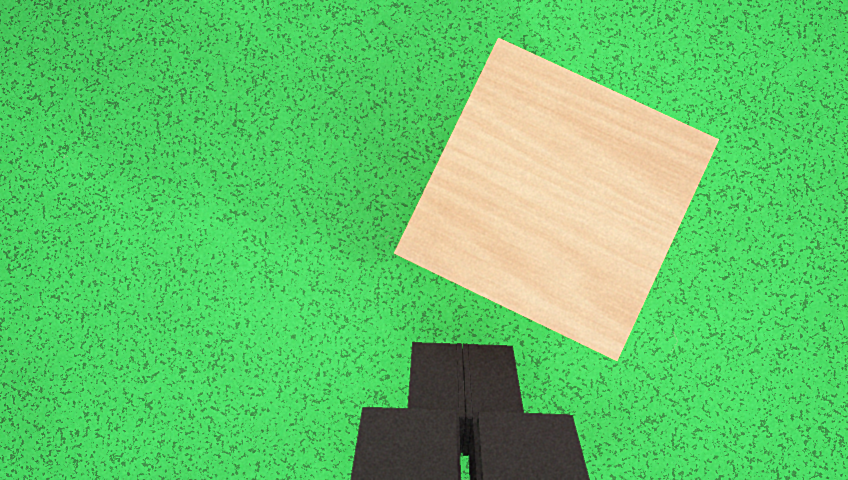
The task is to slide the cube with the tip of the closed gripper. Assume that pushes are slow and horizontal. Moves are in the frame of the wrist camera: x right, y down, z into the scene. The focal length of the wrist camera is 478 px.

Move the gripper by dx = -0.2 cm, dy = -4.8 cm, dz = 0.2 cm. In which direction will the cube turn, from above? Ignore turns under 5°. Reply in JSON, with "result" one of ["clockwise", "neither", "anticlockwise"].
{"result": "clockwise"}

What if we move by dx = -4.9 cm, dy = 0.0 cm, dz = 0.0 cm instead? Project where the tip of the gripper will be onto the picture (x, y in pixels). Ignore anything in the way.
[301, 362]
